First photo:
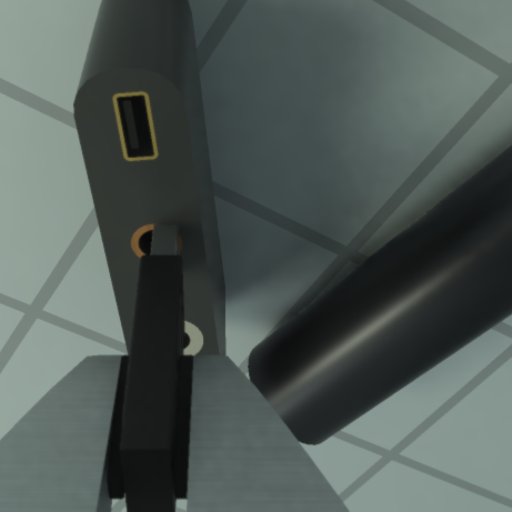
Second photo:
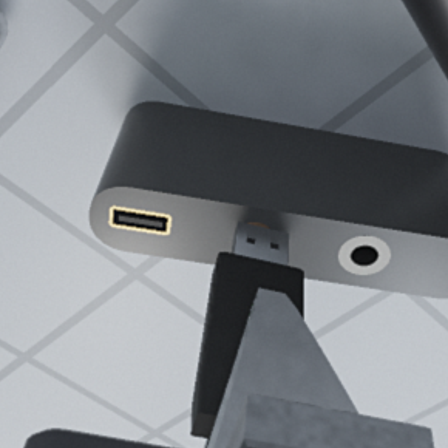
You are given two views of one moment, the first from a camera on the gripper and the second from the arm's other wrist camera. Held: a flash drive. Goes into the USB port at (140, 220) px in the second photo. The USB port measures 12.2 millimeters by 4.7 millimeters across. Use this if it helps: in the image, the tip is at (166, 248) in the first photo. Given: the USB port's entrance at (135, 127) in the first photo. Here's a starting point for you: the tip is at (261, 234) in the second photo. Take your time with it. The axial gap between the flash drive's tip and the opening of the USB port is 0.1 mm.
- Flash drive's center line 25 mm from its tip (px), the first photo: (159, 347)
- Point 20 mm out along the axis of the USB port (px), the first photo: (125, 198)
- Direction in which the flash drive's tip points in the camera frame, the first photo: [0.00, -0.60, 0.80]
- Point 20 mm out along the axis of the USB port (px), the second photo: (121, 284)
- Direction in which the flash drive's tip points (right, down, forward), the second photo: [0.00, -0.60, 0.80]
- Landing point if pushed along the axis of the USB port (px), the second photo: (261, 233)
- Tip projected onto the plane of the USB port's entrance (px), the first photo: (167, 248)
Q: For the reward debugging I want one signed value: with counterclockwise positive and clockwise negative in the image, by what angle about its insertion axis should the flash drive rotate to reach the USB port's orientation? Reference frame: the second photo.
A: 5°
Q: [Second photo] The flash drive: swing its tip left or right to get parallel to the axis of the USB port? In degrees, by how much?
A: 0°
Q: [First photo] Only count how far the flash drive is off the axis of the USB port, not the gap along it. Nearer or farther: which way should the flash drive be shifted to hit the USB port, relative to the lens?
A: Nearer
